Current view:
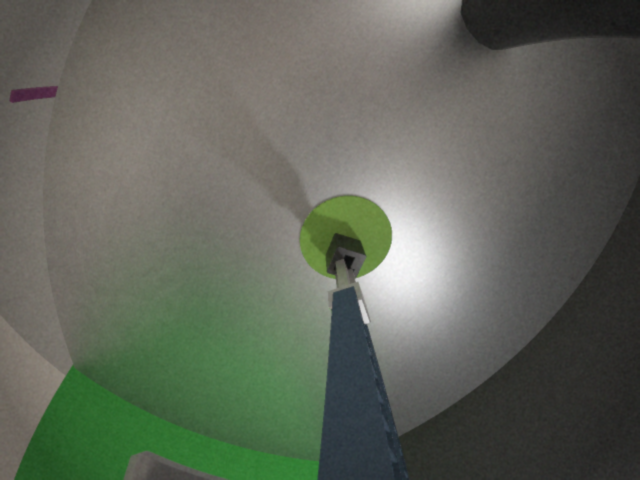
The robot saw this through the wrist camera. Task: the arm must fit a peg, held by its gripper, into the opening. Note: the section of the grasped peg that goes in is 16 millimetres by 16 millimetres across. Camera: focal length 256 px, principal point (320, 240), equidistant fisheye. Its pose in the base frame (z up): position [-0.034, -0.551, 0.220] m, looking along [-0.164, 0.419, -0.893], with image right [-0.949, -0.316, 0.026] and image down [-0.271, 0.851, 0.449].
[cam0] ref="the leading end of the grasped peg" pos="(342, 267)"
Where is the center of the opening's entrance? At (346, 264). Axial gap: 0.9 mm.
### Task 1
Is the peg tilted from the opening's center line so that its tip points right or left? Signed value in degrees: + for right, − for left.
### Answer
0
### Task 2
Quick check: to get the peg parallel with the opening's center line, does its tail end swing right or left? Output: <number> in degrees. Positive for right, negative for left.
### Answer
0
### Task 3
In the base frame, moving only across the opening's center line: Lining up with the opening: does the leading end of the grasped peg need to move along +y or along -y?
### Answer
-y
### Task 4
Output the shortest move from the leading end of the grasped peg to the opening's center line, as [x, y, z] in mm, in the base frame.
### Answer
[-2.7, -3.6, 0.0]
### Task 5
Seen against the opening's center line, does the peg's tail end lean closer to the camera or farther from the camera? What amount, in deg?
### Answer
5° closer
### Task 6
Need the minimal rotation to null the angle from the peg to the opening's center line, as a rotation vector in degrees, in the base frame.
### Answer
[-5, -3, 0]
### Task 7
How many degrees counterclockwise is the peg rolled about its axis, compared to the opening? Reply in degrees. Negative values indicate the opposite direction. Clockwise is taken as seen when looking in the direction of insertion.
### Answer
39
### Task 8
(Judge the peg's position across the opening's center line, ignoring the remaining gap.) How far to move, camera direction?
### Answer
2 mm toward the camera.
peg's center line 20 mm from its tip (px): (344, 279)
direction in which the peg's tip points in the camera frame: [0.00, -0.37, 0.93]
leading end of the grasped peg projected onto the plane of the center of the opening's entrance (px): (342, 267)
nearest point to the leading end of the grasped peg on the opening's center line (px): (346, 265)
